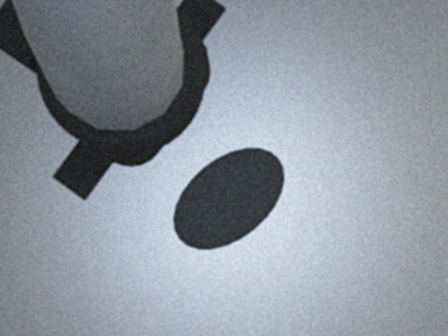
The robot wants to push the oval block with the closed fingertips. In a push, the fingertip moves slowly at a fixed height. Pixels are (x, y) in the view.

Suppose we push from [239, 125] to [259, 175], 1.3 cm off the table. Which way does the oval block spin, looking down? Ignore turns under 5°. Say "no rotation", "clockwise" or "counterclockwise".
clockwise
